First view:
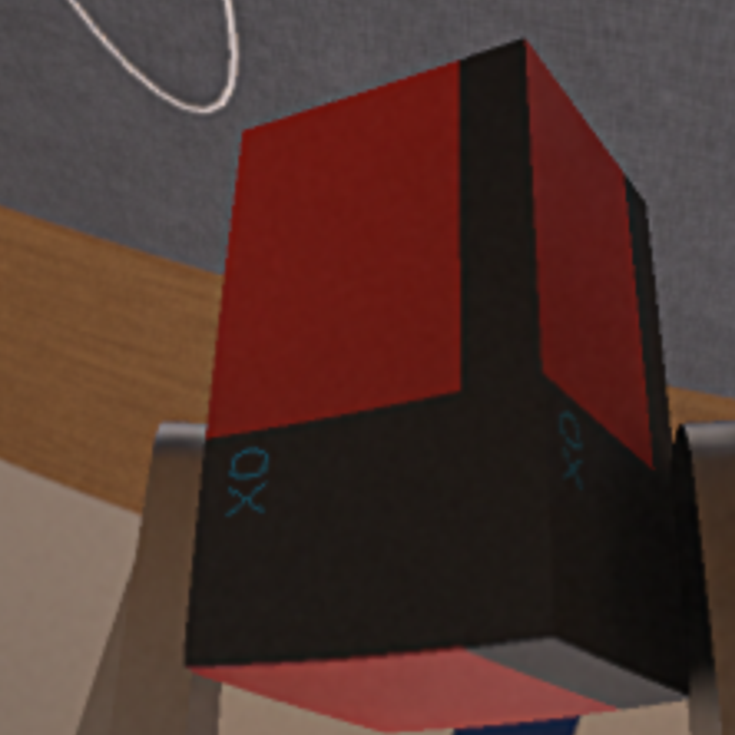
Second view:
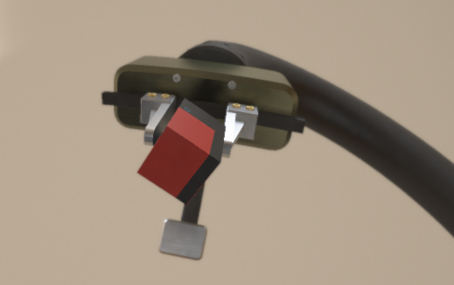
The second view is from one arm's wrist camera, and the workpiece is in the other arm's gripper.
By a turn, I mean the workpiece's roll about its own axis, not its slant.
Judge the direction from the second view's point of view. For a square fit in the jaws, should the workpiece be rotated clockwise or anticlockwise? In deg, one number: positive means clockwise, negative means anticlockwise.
-27.4

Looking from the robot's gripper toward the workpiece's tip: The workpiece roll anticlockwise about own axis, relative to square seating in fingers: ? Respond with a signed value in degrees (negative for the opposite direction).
+27.4

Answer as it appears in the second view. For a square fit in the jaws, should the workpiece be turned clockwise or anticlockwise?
anticlockwise
